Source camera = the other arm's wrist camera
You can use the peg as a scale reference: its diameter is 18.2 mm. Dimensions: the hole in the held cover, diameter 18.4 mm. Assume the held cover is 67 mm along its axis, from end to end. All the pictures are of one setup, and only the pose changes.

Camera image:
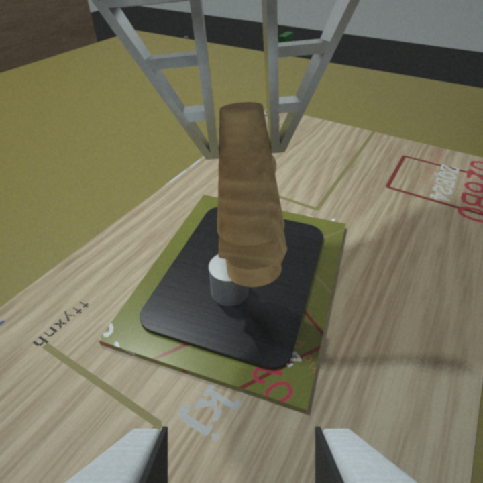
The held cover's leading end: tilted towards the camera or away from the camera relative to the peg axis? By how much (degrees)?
10° towards

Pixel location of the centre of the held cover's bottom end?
(254, 269)

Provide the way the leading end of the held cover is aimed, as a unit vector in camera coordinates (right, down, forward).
[0.08, 0.84, 0.54]

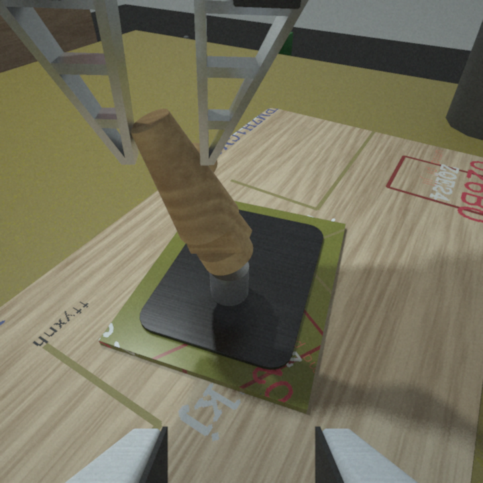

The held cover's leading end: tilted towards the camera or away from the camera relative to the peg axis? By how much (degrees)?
0°

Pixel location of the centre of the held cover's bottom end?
(228, 255)

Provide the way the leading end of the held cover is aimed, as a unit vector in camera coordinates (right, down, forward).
[0.36, 0.67, 0.64]

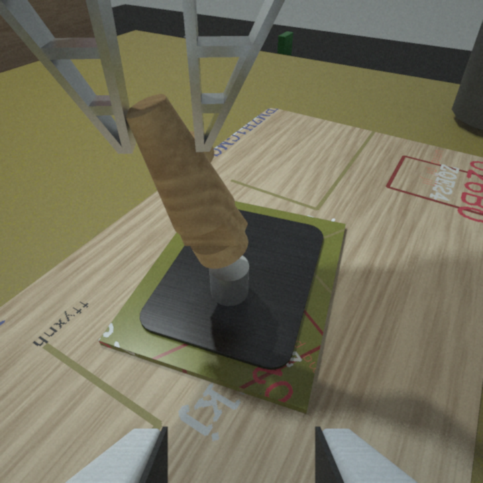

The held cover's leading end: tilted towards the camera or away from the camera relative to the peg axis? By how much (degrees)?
0°

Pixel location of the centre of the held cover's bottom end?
(223, 248)

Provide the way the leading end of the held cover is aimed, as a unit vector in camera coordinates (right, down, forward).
[0.33, 0.68, 0.66]

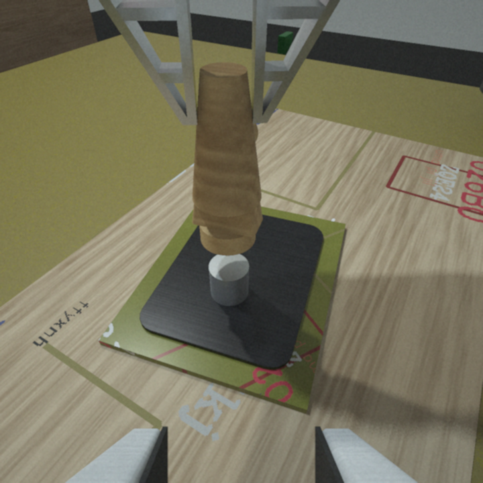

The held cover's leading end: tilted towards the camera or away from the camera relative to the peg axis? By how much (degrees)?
0°

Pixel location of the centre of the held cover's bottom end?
(228, 237)

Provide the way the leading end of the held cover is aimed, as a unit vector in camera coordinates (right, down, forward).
[0.00, 0.74, 0.68]

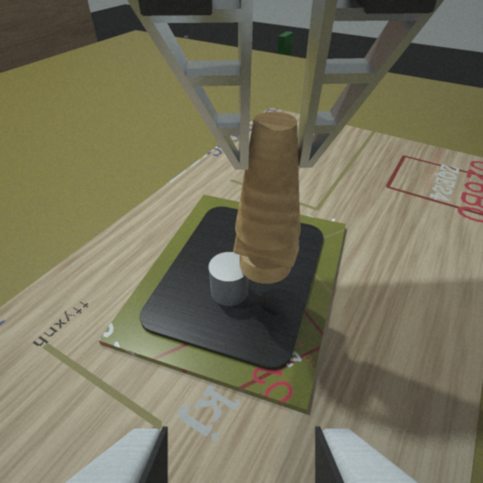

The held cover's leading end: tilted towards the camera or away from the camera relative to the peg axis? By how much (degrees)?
0°

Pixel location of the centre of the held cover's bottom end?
(265, 264)

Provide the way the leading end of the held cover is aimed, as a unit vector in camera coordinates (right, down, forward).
[0.00, 0.74, 0.68]

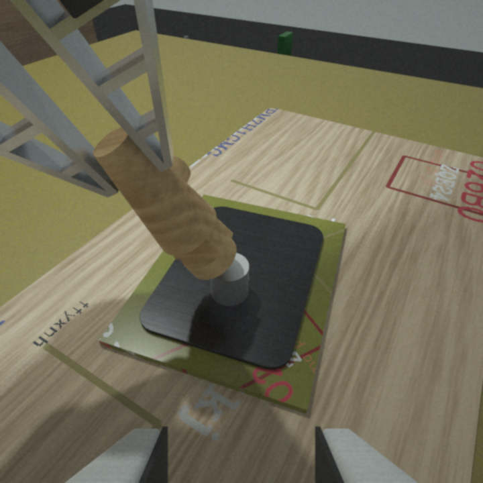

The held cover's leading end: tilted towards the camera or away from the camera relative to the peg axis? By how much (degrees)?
5° away

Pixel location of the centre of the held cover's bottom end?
(213, 257)

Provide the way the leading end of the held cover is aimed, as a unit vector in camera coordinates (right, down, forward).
[0.44, 0.59, 0.68]

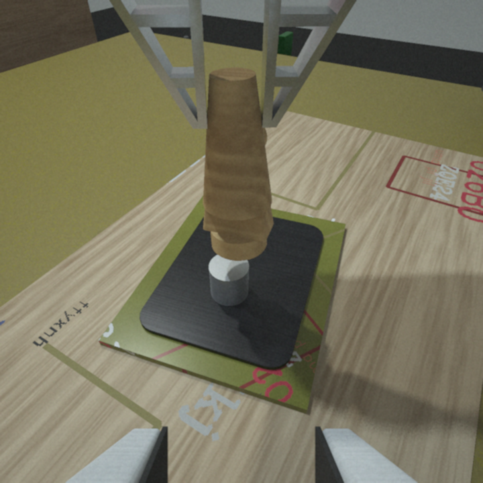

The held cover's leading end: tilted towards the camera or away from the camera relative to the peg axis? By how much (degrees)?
3° towards

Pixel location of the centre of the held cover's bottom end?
(239, 242)

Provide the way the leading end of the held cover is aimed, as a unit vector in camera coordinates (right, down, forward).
[0.03, 0.77, 0.64]
